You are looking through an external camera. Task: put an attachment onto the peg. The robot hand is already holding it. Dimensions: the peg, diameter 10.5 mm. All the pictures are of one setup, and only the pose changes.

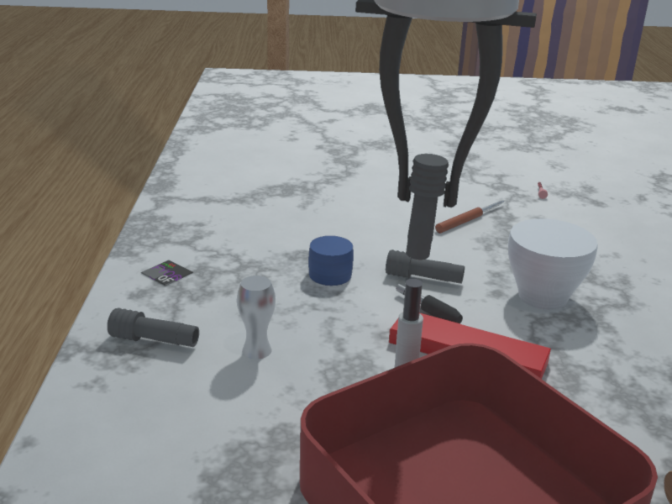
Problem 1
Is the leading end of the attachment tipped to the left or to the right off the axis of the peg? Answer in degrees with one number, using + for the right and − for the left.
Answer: -3

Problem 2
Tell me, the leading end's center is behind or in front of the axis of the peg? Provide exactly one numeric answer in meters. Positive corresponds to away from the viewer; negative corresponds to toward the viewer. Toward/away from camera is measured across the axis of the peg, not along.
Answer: 0.0042

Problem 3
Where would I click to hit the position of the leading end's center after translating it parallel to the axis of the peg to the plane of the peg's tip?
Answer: x=415, y=279

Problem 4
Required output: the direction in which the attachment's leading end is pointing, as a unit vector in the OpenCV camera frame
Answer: [-0.08, 0.88, 0.46]

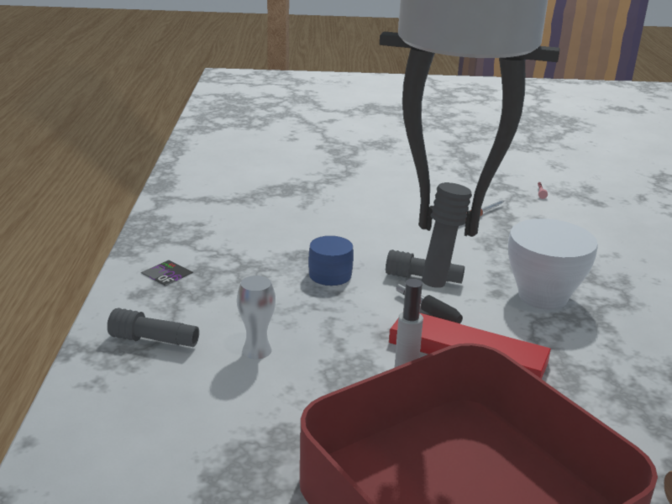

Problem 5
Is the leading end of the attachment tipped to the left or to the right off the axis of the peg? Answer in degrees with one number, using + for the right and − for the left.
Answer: -6

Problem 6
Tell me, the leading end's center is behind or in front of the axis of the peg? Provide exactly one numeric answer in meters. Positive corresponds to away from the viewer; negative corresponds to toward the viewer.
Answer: -0.0008

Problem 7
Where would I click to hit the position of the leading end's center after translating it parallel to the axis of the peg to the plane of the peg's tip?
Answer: x=433, y=285

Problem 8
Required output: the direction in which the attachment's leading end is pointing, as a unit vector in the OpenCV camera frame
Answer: [-0.15, 0.90, 0.41]

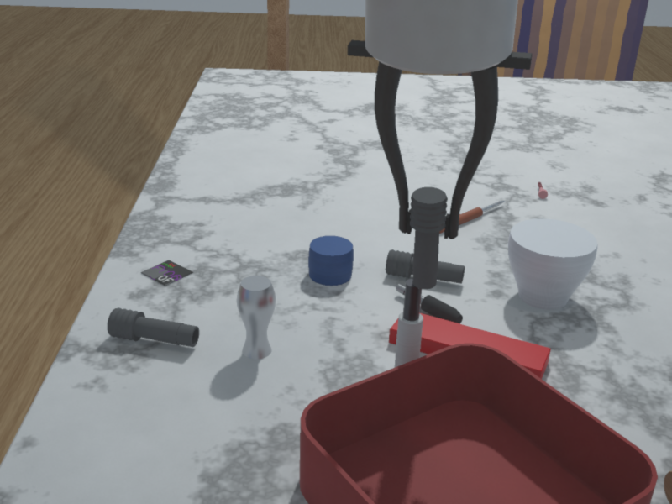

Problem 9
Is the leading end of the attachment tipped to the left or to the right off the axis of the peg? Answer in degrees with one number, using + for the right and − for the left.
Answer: 2

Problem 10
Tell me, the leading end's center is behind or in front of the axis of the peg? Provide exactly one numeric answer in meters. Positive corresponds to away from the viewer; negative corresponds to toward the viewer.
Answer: -0.0001

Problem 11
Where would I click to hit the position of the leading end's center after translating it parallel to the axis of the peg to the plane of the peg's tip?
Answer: x=424, y=283

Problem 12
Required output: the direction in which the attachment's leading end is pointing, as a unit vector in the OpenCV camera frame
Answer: [0.02, 0.83, 0.56]

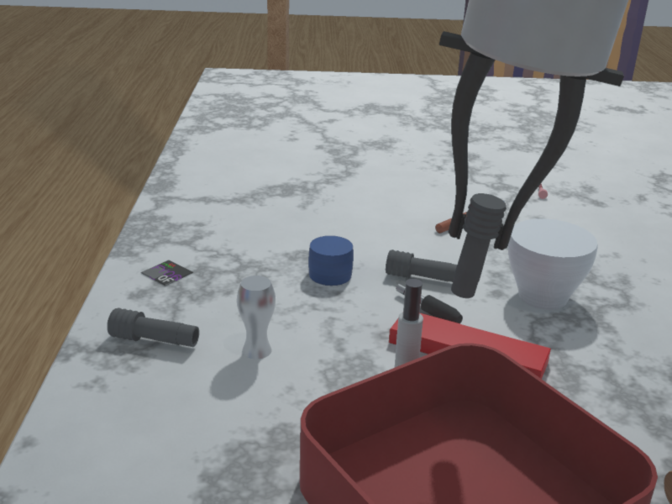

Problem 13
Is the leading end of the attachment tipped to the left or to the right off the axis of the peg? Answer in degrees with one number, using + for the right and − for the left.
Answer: -8

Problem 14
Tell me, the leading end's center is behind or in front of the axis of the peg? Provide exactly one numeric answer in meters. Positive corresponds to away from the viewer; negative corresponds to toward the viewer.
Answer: -0.0069

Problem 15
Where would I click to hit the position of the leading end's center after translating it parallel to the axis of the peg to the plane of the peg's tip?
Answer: x=462, y=293

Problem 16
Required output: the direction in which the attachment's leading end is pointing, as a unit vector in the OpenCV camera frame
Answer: [-0.16, 0.86, 0.49]

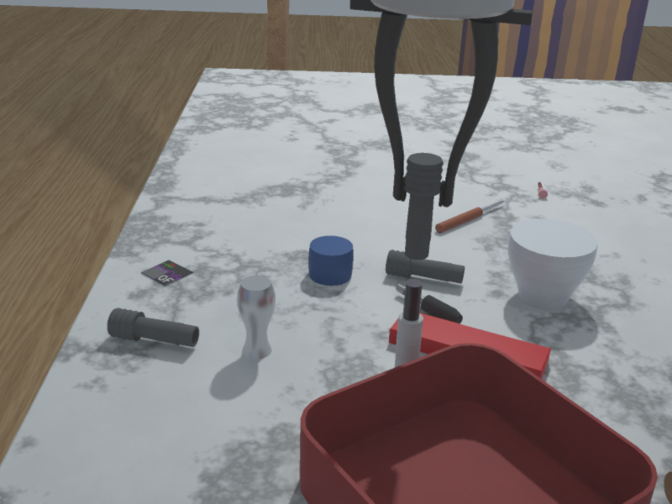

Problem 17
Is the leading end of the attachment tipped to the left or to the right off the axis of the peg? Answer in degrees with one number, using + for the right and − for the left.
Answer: 0

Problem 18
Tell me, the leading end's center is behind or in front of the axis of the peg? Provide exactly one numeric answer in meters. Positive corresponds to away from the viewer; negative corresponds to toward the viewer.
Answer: 0.0000

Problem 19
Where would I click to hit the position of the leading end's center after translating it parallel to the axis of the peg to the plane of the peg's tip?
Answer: x=414, y=282

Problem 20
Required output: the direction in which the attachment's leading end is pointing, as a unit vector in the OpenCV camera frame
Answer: [-0.03, 0.88, 0.47]

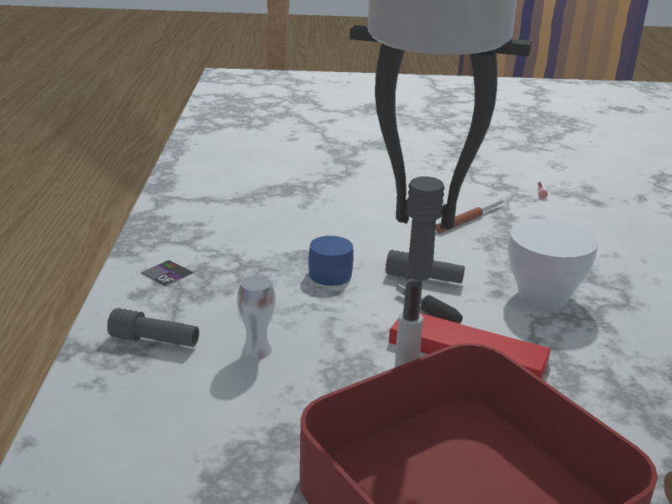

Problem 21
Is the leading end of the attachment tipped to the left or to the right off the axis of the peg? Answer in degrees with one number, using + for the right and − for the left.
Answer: 1

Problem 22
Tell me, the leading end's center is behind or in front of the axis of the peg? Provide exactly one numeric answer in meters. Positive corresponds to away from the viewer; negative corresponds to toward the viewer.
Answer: 0.0016

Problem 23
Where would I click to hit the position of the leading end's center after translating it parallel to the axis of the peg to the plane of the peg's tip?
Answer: x=419, y=282

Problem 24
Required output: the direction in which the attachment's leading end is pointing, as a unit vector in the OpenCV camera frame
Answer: [-0.01, 0.86, 0.51]

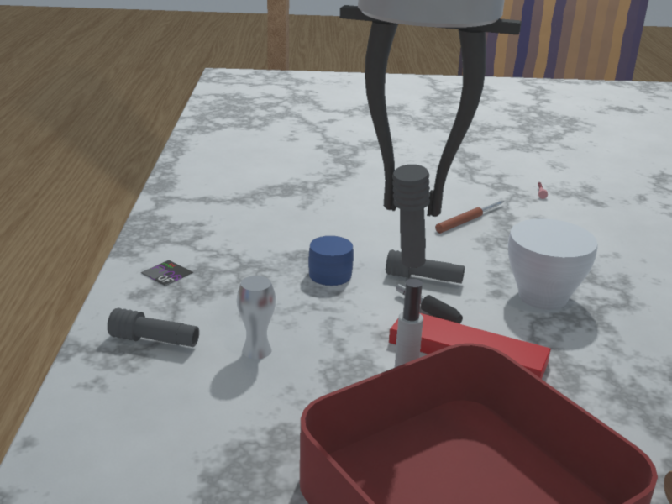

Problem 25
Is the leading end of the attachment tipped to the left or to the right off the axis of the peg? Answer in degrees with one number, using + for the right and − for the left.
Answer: 6

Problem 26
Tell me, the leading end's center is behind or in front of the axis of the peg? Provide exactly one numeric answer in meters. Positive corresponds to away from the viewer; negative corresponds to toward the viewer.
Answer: 0.0002

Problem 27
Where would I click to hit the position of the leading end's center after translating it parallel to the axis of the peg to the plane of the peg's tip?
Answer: x=411, y=282

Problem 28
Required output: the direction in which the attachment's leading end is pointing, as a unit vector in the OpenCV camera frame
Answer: [0.08, 0.81, 0.57]

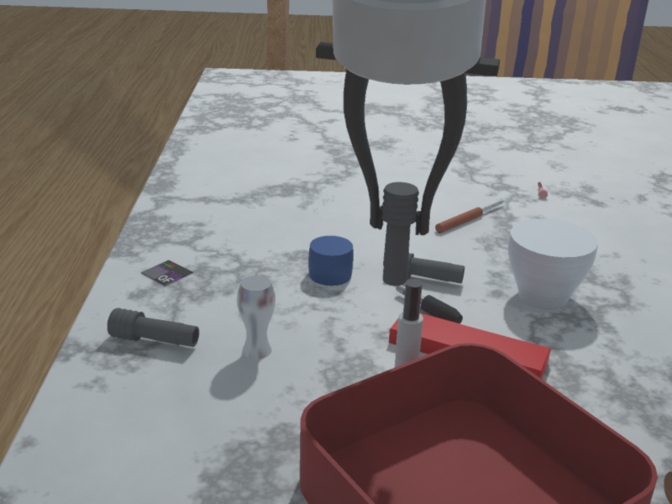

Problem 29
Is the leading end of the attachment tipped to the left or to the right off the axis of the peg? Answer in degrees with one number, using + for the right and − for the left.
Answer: 0

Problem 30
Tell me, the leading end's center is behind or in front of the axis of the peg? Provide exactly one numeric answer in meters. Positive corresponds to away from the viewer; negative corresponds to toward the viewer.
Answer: 0.0008

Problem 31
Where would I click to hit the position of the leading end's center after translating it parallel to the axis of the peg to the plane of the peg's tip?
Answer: x=394, y=280

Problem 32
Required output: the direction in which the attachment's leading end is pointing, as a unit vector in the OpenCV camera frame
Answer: [-0.03, 0.88, 0.47]
